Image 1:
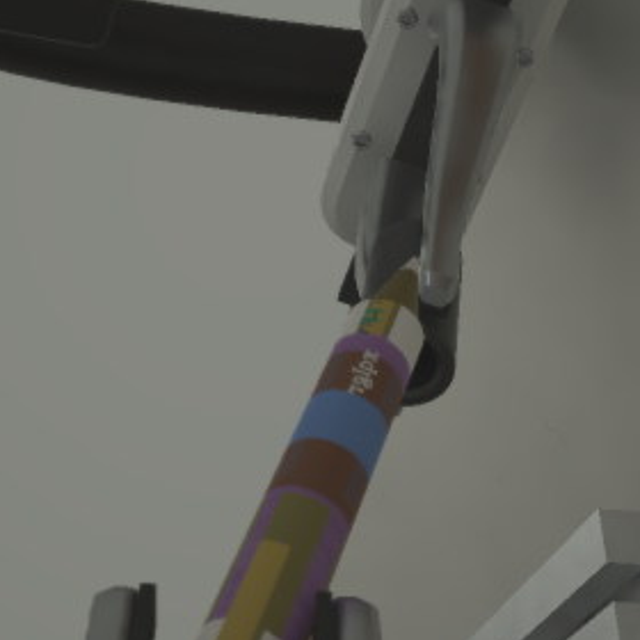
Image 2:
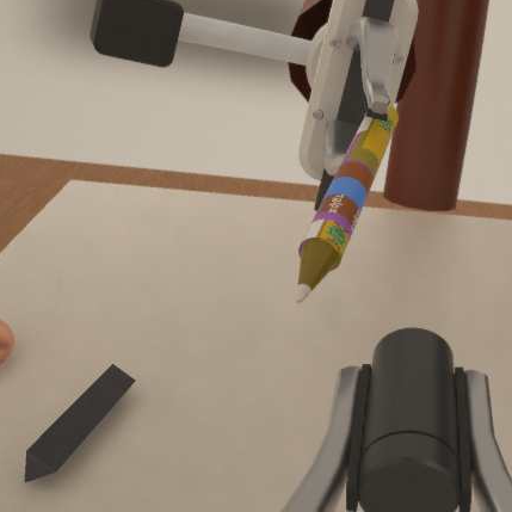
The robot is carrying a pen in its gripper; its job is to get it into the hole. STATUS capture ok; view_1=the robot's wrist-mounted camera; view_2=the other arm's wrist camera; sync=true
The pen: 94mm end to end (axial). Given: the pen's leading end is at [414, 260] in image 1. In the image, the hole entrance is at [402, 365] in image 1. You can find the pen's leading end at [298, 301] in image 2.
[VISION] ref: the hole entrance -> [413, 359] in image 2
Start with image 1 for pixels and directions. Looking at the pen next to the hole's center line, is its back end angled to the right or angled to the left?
left

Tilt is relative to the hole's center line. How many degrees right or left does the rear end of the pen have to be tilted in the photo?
9.7° right.

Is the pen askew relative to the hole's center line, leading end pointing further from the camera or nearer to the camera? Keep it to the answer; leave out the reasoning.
nearer

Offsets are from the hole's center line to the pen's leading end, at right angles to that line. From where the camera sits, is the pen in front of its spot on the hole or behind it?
in front

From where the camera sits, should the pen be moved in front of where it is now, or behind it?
behind
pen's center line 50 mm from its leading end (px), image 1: [312, 501]
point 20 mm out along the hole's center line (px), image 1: [392, 442]
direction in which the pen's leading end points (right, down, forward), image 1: [0.34, -0.52, 0.78]
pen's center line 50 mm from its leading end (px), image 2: [352, 183]
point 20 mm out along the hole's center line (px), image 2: [414, 304]
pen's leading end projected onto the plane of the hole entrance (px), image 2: [289, 331]
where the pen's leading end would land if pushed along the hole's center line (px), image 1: [419, 225]

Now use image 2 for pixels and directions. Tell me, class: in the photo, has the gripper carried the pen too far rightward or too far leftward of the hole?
It has carried it too far leftward.

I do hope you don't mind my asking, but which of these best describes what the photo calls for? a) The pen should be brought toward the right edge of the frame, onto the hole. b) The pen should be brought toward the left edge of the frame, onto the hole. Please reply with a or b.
a
